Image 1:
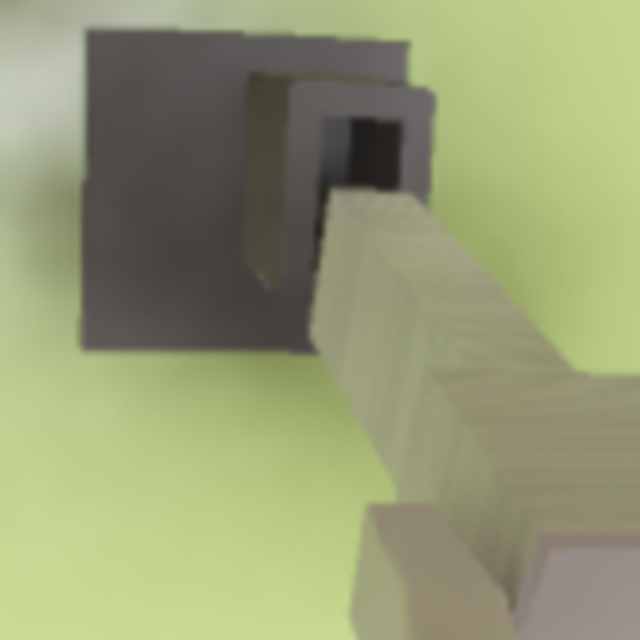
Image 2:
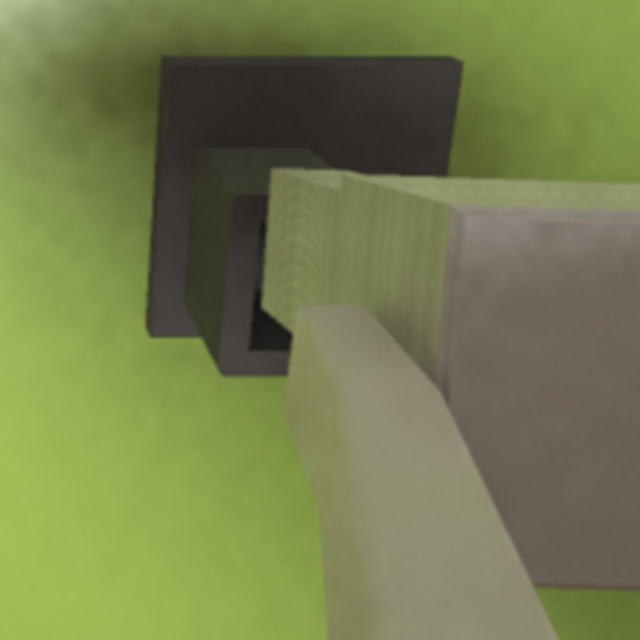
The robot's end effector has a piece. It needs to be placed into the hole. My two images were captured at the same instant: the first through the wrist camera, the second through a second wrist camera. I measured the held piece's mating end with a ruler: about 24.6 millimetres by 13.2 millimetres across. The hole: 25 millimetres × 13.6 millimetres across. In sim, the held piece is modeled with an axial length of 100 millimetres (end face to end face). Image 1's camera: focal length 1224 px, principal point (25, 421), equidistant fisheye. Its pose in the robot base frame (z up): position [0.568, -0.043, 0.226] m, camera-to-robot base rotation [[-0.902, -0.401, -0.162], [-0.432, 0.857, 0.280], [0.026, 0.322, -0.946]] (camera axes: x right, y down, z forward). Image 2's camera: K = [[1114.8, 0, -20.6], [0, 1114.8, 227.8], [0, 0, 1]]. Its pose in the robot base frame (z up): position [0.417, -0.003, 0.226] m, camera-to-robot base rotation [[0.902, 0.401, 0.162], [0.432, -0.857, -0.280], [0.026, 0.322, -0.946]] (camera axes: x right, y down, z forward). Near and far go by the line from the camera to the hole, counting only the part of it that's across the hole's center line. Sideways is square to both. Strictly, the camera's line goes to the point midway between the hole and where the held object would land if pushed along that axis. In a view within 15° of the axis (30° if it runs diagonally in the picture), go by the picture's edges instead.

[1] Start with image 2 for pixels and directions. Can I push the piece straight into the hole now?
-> No. Swing the piece's rear end 11° down in the image, pivoting on its tip. Shift the piece 10.3 mm down in the image. Then slide it straight in.
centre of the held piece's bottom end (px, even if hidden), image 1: (357, 262)
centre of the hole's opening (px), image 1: (358, 195)
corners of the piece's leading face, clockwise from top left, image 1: (334, 193), (401, 197), (379, 328), (314, 326)
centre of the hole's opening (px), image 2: (291, 288)
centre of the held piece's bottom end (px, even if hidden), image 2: (302, 238)
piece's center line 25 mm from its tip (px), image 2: (349, 262)
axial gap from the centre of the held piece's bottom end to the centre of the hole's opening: 2.4 mm
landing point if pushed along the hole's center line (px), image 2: (298, 234)
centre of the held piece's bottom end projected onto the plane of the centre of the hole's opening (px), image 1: (353, 259)
